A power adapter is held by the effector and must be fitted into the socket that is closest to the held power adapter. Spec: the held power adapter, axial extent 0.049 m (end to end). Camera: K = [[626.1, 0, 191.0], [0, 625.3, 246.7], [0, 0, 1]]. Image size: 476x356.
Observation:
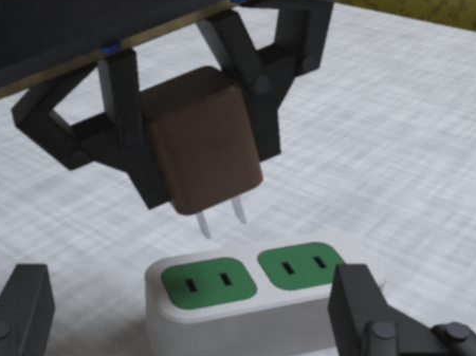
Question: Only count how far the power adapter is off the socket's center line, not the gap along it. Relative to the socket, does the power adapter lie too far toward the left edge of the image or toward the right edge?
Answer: It lies too far toward the right edge.

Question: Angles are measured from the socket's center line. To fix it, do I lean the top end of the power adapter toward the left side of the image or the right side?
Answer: Right side

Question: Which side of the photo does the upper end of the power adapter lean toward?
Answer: The left.
